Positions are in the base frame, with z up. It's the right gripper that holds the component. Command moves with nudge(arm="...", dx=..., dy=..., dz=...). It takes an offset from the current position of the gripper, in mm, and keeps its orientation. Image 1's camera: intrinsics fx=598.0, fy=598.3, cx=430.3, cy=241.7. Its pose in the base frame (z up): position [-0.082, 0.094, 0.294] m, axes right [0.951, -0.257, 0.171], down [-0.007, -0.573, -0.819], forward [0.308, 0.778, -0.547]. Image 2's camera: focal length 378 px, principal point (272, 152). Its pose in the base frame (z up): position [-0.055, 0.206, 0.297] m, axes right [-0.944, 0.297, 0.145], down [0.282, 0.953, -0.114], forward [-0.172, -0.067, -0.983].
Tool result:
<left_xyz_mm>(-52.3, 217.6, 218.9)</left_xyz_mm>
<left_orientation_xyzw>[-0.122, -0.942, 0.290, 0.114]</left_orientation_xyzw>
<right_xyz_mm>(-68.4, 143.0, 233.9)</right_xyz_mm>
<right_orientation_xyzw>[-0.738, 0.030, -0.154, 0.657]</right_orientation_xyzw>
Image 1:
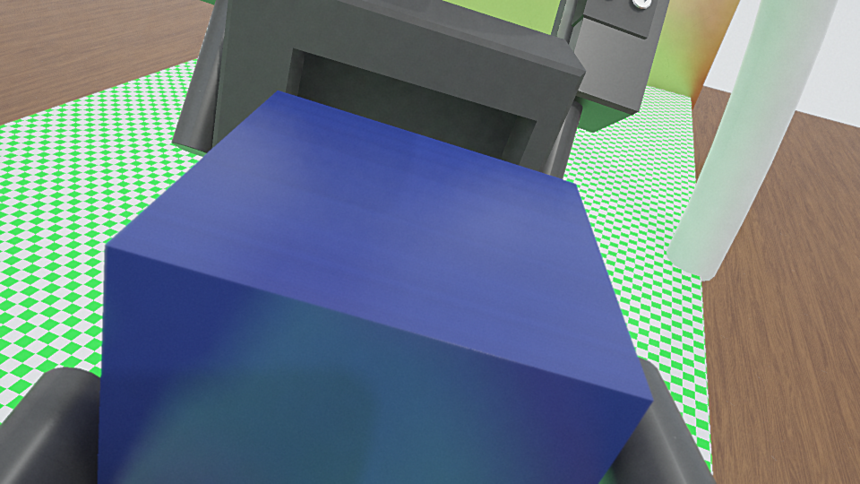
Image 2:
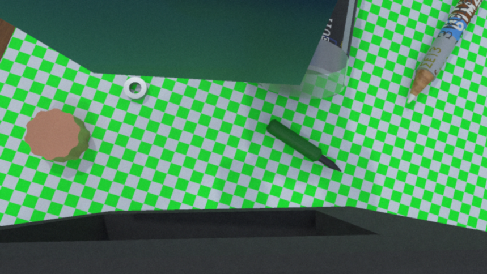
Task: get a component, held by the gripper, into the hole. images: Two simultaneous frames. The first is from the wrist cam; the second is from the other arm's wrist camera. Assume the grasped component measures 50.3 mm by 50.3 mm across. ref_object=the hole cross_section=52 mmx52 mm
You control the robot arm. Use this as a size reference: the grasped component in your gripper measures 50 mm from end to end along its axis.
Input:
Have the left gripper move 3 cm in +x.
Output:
nudge(arm="left", dx=30.0, dy=0.0, dz=0.0)

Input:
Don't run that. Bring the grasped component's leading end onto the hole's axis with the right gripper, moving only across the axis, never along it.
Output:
nudge(arm="right", dx=-2.6, dy=0.7, dz=-2.5)
